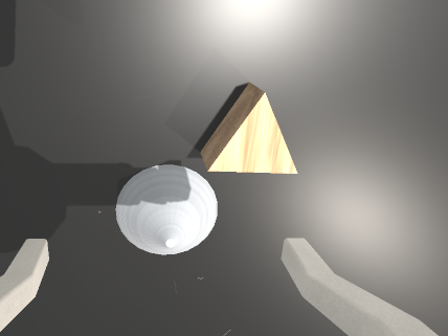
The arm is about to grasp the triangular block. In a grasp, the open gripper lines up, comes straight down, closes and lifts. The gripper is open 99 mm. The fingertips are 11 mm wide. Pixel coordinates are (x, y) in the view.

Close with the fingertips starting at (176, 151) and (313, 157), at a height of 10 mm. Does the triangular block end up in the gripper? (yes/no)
yes
